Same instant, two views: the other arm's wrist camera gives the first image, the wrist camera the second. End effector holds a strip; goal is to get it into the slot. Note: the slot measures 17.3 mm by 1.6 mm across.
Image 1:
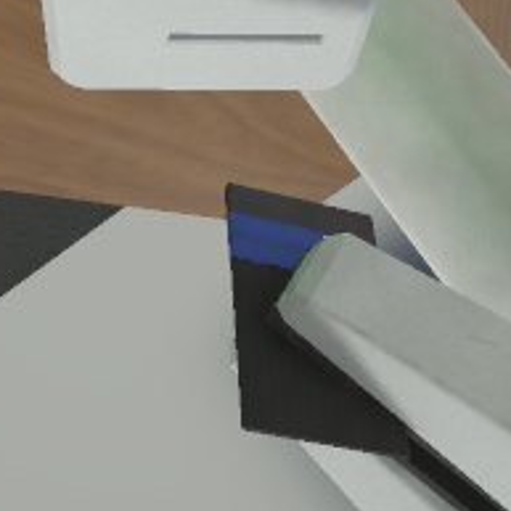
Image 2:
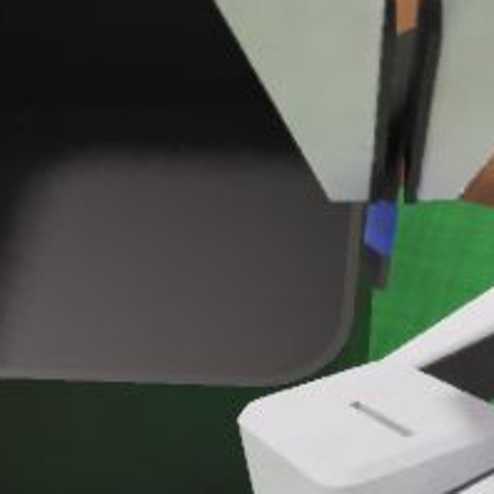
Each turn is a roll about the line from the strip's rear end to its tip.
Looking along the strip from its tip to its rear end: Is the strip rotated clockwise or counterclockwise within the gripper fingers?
clockwise

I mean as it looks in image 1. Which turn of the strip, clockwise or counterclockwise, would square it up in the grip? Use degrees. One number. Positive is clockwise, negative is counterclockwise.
6

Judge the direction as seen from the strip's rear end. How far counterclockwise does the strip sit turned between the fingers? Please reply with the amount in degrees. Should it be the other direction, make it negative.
6

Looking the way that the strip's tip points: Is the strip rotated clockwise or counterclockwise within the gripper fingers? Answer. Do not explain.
counterclockwise
